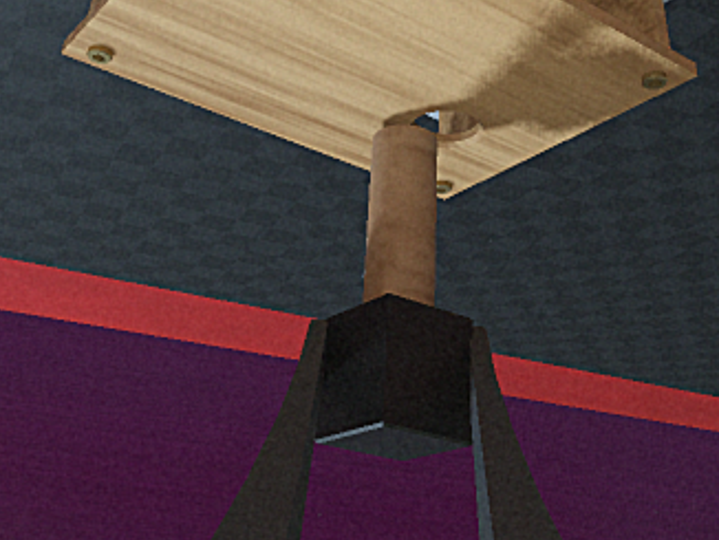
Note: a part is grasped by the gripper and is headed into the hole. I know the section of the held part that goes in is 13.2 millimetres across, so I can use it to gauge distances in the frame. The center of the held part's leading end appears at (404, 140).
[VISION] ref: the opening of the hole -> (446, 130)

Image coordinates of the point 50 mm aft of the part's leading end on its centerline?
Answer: (395, 394)
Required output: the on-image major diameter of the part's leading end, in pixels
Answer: 65 px
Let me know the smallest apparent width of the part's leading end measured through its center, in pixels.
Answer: 31 px
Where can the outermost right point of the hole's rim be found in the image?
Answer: (479, 131)
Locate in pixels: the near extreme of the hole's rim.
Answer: (447, 113)
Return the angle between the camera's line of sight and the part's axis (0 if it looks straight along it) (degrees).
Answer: 61°
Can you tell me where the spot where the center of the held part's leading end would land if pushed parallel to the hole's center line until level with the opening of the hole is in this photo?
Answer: (405, 129)
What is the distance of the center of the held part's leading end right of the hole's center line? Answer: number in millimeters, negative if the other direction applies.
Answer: -8.5
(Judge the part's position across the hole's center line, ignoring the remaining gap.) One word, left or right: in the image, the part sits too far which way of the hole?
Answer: left
